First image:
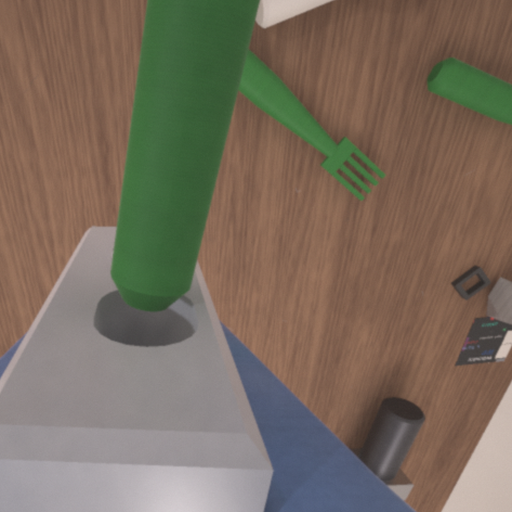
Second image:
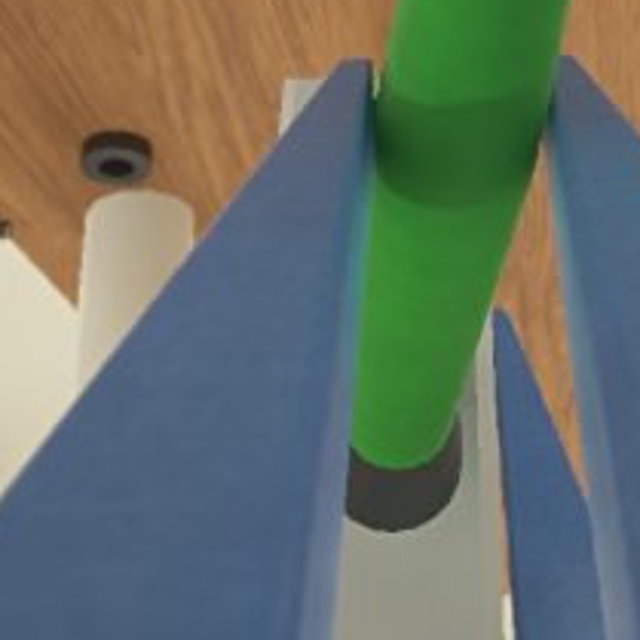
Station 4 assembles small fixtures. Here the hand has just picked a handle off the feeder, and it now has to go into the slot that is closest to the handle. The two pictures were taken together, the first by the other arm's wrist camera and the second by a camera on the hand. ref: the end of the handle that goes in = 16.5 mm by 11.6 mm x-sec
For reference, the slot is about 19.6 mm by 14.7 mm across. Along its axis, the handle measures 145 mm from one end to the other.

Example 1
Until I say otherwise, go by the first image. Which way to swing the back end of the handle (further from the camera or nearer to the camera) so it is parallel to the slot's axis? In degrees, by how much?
1° further

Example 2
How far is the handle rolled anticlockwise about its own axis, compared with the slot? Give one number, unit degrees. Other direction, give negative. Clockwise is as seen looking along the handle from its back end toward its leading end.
0

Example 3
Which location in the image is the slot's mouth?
(145, 312)

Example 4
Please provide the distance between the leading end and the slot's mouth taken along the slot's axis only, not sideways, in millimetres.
1.0

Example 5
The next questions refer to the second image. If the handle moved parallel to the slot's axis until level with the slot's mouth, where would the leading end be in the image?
(395, 411)

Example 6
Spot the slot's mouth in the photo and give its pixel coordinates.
(394, 440)

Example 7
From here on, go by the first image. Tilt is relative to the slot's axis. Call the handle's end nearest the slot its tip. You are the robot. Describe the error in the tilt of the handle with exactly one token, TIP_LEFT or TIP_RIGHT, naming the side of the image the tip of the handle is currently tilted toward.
TIP_LEFT

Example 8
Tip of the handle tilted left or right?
Left

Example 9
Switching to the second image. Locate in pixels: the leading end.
(394, 407)

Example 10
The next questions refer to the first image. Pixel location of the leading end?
(146, 296)

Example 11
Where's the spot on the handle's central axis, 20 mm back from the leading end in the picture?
(172, 156)

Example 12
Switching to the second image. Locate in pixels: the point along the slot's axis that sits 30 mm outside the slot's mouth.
(374, 309)

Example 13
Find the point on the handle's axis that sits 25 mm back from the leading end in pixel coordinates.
(417, 301)

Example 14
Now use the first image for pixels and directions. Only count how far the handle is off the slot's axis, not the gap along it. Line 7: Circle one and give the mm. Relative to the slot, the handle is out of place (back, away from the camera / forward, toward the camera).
Back, away from the camera, 3.3 mm

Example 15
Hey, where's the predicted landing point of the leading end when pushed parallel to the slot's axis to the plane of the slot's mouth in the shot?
(145, 302)
